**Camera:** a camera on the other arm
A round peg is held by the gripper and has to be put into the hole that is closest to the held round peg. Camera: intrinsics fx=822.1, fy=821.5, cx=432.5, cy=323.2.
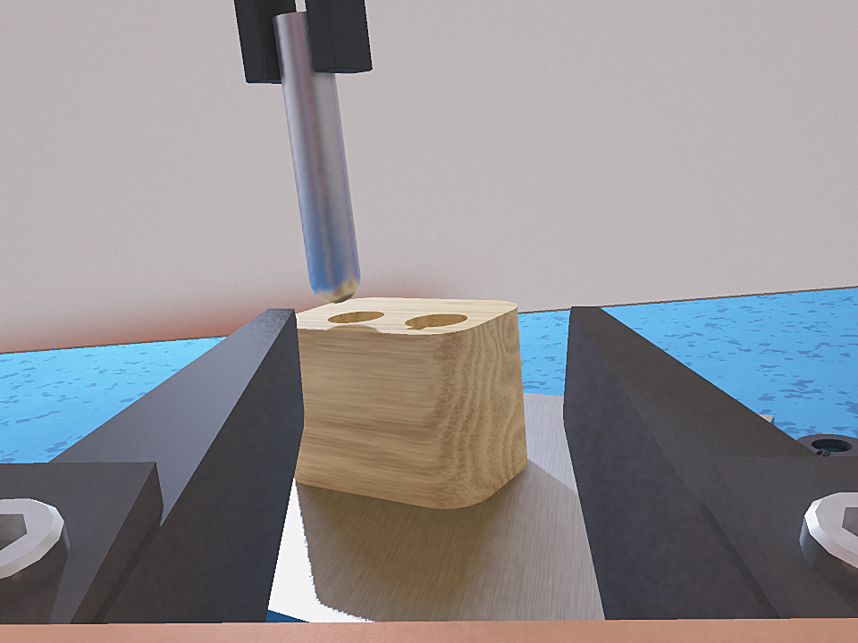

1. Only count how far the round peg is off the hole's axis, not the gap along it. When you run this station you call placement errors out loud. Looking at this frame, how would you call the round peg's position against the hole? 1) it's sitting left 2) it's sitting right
1
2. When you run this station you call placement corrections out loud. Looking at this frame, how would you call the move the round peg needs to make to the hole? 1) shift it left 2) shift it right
2
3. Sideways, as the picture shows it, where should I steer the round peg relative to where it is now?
Further right
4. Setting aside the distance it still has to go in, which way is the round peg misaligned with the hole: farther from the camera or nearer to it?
Nearer
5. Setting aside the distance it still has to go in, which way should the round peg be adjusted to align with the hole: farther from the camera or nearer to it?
Farther
